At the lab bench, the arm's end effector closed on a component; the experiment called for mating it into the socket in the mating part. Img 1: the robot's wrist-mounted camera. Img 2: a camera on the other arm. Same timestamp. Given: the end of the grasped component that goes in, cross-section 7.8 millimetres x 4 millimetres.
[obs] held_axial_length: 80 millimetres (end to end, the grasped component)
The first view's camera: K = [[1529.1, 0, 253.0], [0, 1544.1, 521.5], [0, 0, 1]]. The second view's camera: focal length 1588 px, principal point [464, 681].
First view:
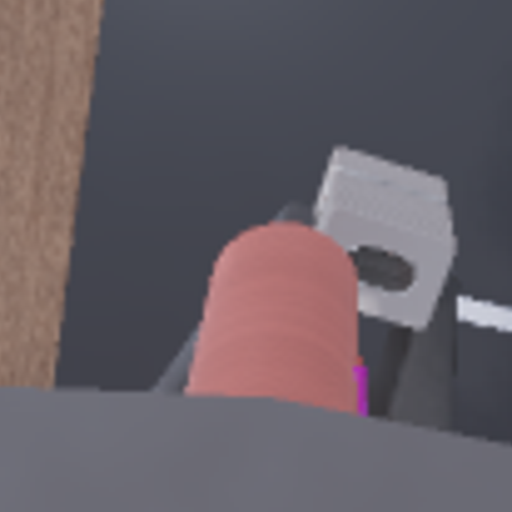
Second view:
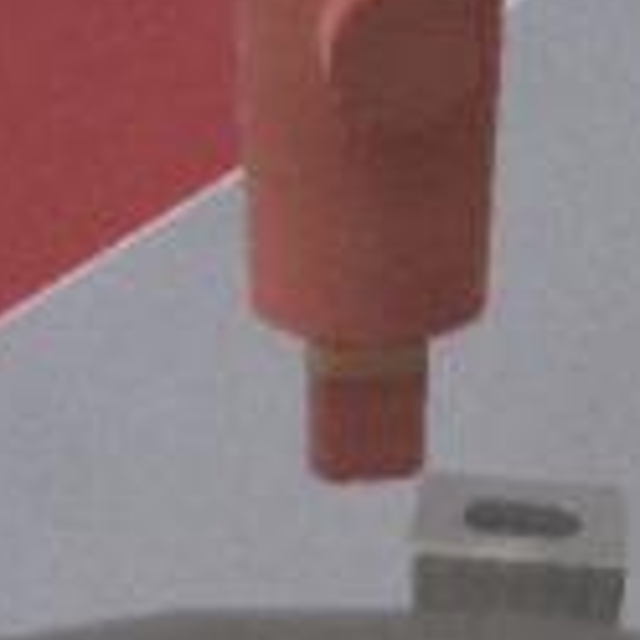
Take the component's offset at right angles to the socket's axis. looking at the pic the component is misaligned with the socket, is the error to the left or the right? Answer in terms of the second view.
to the left
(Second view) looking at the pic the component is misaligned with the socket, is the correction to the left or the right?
to the right
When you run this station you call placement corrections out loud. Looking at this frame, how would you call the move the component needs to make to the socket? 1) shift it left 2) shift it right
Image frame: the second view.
2
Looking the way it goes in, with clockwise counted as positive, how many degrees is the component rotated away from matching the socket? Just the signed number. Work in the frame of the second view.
-16.1
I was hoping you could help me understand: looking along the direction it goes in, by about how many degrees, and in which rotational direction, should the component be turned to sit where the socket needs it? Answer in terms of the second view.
16.1° clockwise
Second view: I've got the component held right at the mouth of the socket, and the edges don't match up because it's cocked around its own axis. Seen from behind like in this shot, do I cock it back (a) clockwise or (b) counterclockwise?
a
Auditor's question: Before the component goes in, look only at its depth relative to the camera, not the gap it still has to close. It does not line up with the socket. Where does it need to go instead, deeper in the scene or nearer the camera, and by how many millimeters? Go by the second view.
Nearer the camera, 1.2 mm
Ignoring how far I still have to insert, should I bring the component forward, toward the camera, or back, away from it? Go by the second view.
I should bring it forward.
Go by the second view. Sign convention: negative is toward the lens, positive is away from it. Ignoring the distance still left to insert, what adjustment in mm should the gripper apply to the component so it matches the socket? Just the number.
-1.2
